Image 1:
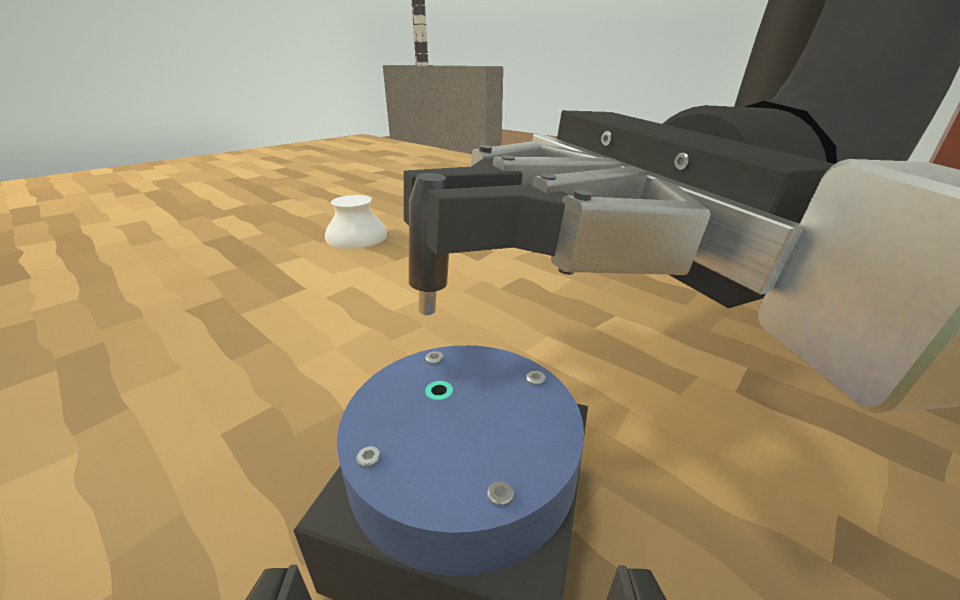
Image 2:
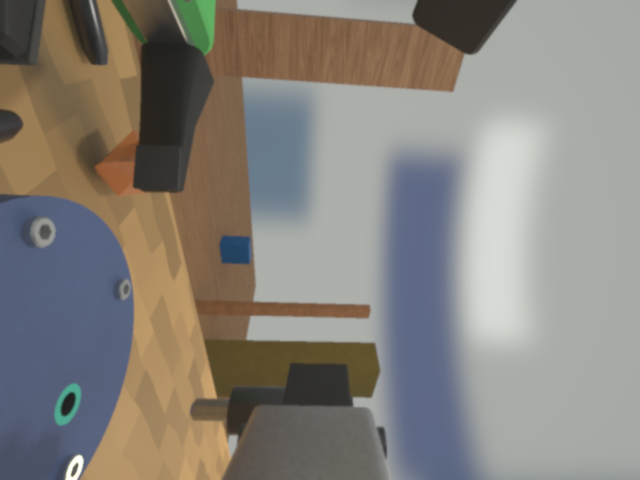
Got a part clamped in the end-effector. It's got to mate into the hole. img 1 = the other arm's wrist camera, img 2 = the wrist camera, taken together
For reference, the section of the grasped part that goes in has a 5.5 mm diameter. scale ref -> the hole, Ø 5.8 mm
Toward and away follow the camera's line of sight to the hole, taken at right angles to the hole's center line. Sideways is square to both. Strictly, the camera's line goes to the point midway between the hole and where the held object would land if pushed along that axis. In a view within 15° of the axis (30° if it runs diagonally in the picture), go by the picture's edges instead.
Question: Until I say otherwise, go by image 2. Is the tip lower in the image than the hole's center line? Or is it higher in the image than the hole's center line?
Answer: lower

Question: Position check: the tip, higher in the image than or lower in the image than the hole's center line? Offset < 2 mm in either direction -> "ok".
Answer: ok

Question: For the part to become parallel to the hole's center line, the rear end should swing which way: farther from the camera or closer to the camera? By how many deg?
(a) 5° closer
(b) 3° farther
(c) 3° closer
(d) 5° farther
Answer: d

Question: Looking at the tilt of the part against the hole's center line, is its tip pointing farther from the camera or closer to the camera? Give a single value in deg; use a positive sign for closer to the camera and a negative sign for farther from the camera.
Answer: -5

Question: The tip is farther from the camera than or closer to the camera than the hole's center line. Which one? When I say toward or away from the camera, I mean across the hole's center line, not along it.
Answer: farther
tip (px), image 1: [426, 312]
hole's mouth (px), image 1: [439, 390]
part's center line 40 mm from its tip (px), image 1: [431, 189]
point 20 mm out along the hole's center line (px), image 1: [436, 343]
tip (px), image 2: [193, 409]
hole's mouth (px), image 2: [68, 404]
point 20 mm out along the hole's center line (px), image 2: [147, 404]
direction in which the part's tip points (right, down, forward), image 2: [-1.00, -0.01, 0.03]
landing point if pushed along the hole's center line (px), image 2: [73, 408]
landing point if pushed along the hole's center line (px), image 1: [432, 386]

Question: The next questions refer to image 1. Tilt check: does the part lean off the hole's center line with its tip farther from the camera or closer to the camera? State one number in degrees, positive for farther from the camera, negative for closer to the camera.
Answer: 2

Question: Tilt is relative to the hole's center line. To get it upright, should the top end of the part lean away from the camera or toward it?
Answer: away
